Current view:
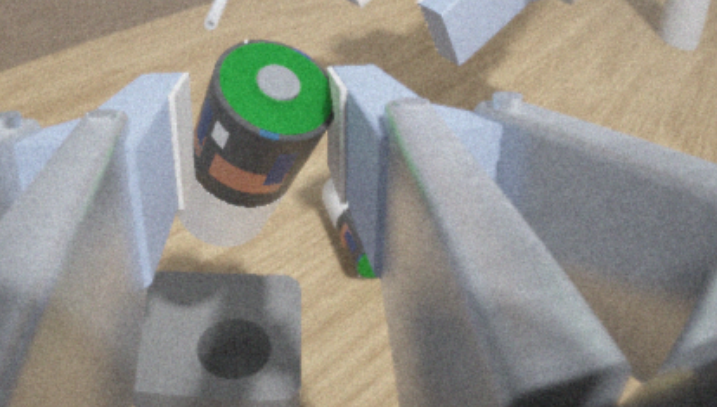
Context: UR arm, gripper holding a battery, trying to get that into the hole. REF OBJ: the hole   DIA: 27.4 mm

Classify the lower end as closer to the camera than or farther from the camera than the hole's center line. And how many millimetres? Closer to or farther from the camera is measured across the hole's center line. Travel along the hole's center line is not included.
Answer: 0.3 mm closer

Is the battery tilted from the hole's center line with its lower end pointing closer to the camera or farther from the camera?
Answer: farther

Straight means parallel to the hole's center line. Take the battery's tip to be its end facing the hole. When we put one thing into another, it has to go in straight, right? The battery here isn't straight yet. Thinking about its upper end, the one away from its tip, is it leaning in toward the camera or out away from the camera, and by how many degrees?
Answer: In toward the camera, 21.2 degrees.

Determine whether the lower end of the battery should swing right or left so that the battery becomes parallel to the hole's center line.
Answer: right

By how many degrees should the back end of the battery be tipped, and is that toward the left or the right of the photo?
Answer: 15.5°, toward the left.
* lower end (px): (221, 203)
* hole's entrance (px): (233, 347)
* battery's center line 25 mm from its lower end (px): (244, 153)
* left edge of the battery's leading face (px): (173, 202)
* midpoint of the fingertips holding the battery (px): (259, 120)
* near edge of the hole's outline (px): (238, 379)
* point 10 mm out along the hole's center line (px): (231, 333)
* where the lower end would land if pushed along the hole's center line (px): (239, 347)
